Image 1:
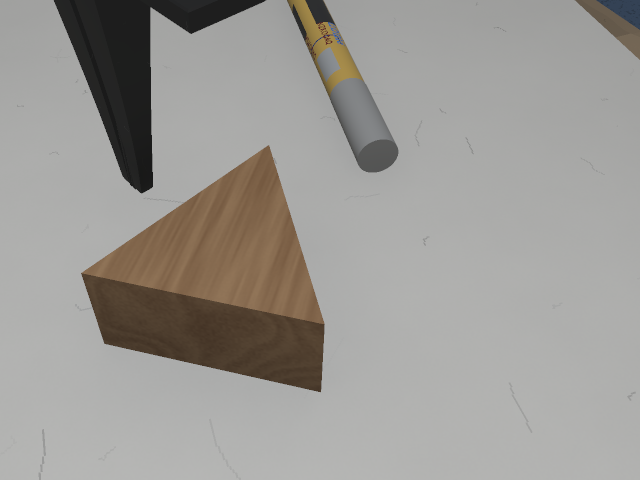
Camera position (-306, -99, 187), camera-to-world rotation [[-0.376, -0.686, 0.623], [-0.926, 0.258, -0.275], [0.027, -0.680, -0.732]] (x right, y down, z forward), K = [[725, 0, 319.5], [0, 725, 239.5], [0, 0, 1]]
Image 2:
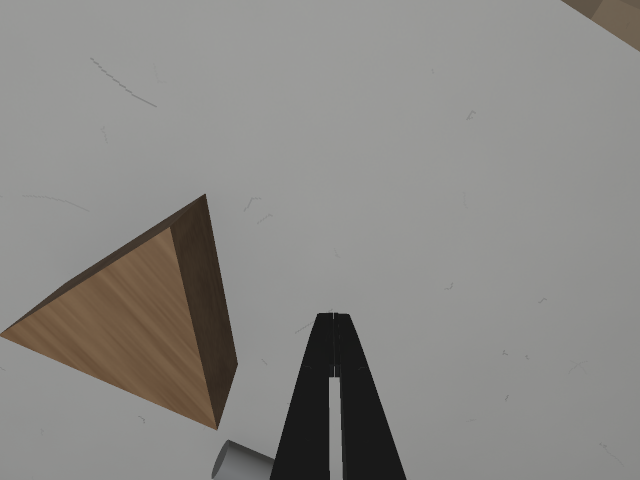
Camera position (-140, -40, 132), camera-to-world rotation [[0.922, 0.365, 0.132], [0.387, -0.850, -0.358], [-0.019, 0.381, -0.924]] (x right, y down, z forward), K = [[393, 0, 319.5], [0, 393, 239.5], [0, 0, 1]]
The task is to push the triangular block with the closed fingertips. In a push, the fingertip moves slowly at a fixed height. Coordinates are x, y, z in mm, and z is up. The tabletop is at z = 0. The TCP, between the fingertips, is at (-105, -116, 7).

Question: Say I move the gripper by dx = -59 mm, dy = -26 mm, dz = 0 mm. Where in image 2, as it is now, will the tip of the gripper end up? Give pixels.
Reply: (162, 319)

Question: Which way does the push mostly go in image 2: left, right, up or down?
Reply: left

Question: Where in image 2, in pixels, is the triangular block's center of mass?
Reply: (152, 309)

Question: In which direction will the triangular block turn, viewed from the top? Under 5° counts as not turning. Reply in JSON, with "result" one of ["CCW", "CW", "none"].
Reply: {"result": "CW"}
